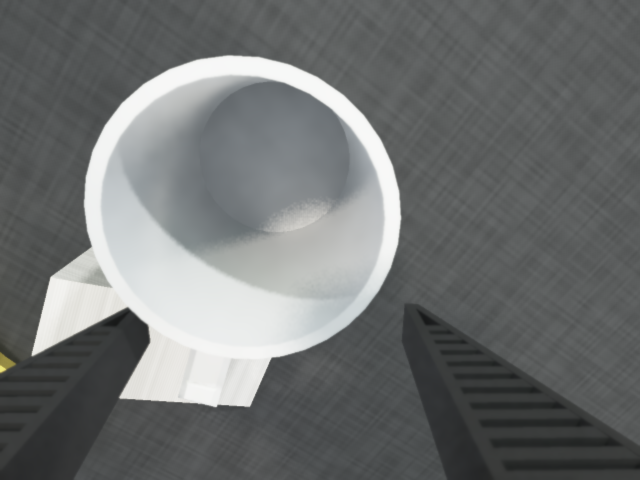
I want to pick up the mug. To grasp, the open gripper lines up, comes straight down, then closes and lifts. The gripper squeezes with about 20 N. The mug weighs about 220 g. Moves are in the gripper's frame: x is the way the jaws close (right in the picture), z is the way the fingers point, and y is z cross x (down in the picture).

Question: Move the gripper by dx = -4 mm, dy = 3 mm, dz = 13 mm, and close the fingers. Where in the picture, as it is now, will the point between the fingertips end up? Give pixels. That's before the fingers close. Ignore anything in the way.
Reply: (269, 312)

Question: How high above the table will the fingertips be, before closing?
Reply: 64 mm

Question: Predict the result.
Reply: It's held firmly, and lifts cleanly.
